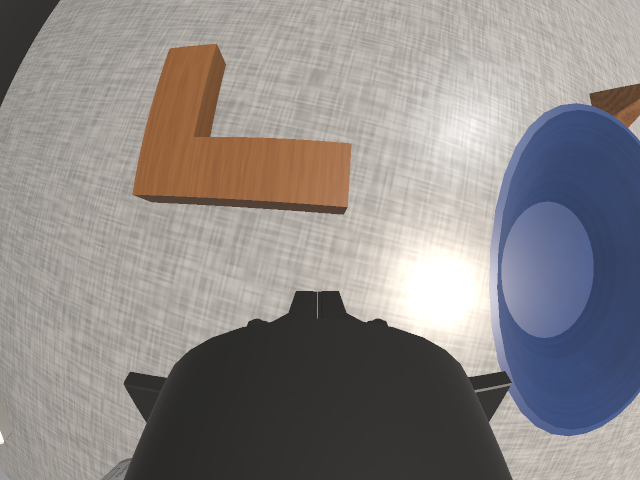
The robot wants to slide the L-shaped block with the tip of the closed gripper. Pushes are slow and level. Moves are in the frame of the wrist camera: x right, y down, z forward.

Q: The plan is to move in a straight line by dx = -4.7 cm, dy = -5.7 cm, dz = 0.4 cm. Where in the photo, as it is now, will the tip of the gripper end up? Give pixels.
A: [216, 172]

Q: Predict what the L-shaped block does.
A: It slides along with almost no turn.

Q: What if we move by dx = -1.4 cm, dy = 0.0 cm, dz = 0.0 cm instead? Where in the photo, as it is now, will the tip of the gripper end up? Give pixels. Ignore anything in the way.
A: [285, 299]

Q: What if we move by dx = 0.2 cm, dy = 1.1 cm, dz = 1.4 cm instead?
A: [322, 317]

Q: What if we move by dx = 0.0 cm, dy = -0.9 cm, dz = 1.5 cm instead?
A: [317, 275]

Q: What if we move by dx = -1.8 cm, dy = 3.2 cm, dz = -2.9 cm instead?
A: [268, 396]
